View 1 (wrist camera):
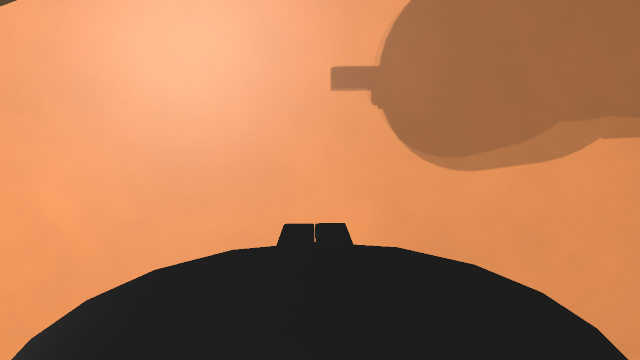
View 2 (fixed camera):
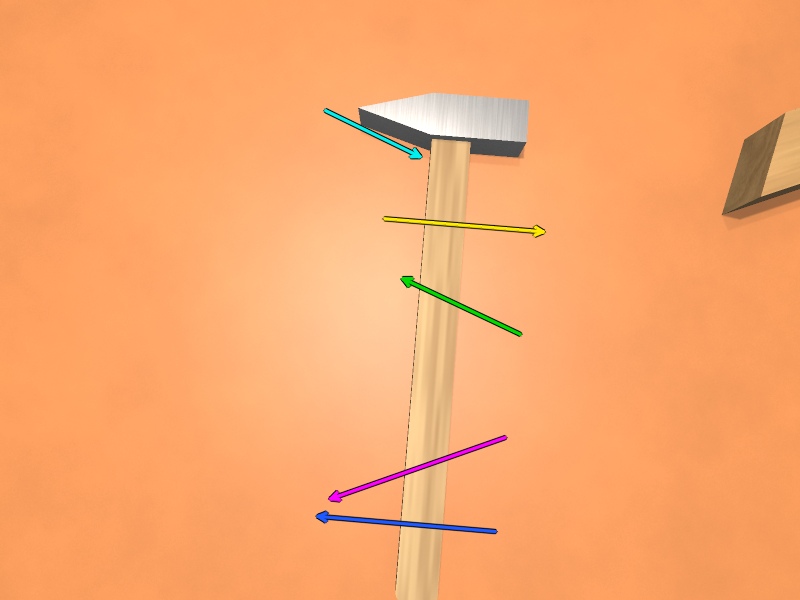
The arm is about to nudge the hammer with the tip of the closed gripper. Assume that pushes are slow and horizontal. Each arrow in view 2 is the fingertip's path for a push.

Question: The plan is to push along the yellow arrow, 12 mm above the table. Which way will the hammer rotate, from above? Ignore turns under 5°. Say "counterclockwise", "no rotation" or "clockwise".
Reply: counterclockwise
